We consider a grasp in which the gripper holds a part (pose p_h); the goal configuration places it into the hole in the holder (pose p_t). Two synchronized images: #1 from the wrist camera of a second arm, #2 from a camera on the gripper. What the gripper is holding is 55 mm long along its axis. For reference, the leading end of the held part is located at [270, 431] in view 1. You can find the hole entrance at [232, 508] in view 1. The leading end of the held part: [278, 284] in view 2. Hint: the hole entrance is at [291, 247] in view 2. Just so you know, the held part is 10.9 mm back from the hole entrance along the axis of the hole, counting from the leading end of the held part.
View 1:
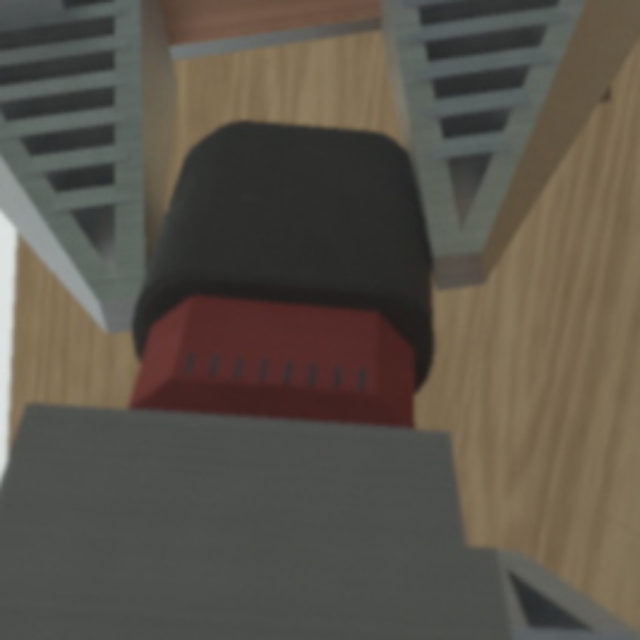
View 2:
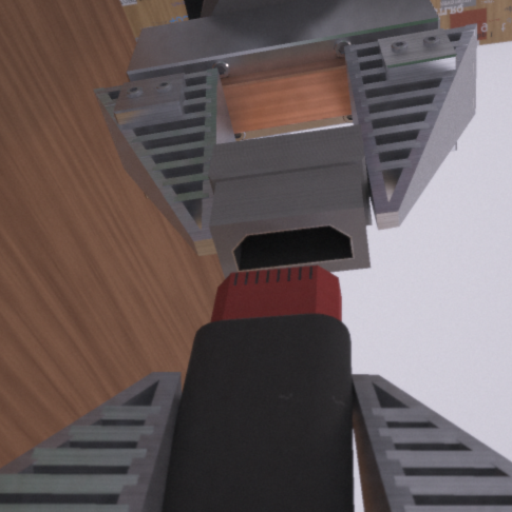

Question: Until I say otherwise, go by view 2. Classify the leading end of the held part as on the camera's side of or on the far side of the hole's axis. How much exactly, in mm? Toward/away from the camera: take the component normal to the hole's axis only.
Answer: 0 mm
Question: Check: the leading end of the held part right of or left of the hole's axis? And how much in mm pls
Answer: 2 mm left
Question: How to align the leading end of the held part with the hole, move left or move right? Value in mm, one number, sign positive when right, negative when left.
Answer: 2
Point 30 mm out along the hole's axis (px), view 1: [249, 322]
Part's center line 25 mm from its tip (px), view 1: [289, 290]
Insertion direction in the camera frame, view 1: [-0.04, 0.42, -0.91]
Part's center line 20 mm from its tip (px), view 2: [269, 365]
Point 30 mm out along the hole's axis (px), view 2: [289, 362]
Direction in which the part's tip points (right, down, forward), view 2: [0.06, -0.64, 0.77]
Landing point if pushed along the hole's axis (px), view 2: [279, 248]
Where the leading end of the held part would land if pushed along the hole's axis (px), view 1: [265, 507]
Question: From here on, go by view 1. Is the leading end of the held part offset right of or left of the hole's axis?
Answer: Right
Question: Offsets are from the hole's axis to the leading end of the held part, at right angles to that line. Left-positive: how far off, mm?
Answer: -2 mm
